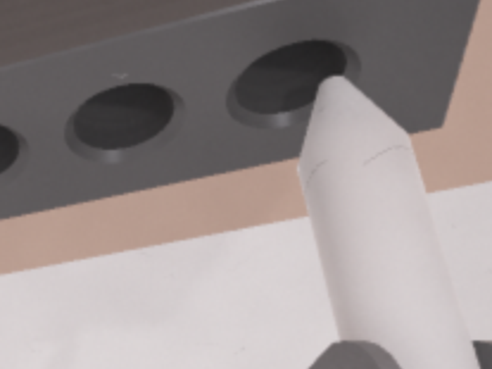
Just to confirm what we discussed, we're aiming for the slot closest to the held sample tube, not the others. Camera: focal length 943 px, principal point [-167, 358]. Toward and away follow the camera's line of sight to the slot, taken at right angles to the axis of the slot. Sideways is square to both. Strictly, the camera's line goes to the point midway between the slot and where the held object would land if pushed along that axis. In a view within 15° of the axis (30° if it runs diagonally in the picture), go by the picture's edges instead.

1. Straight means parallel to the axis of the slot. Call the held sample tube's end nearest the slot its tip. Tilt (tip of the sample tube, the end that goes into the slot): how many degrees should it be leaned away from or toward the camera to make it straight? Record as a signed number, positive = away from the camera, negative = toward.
3°

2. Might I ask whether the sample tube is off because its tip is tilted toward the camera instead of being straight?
Yes

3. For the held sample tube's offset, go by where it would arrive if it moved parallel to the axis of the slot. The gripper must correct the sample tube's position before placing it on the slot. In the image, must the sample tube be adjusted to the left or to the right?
To the left

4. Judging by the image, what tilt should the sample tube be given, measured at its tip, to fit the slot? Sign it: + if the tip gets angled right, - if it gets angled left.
-2°
